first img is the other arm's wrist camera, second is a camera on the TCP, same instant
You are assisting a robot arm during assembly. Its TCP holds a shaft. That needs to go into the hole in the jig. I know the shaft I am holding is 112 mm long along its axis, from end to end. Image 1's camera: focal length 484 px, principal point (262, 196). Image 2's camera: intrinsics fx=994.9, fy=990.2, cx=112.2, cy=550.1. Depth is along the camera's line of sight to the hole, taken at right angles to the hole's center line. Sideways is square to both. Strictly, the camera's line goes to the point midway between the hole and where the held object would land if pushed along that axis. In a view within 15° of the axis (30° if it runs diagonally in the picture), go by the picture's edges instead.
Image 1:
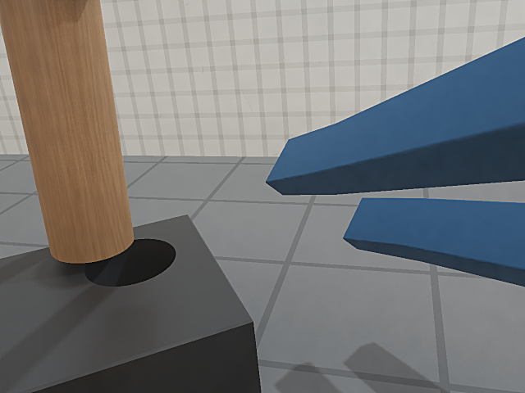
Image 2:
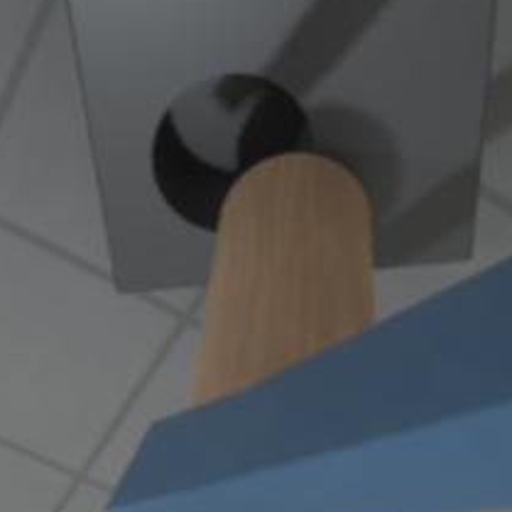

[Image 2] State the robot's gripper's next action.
Tilt the shaft's tail end 3.6° to the right, pivoting on its tip. Move the shaft 10.1 mm to the left and 11.6 mm nearer to the camera. Then guide it straight in.
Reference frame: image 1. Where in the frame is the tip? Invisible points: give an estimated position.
(93, 243)
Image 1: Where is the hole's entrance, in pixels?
(131, 260)
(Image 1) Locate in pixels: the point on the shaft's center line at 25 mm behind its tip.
(79, 169)
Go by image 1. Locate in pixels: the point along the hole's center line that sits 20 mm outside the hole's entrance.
(117, 201)
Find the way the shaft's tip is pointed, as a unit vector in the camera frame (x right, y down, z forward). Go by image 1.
[0.03, 0.92, 0.38]
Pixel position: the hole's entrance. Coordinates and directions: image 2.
(232, 157)
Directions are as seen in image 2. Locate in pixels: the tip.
(294, 225)
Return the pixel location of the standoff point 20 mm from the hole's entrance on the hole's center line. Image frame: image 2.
(230, 210)
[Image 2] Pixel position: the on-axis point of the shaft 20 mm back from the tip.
(290, 284)
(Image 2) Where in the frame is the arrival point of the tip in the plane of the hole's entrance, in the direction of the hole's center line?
(293, 217)
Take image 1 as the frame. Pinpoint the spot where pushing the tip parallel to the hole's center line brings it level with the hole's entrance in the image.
(95, 251)
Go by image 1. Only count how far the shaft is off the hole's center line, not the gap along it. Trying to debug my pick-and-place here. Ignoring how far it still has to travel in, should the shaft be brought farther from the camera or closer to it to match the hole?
Closer
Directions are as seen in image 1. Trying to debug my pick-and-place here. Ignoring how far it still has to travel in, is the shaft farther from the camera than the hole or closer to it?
Farther
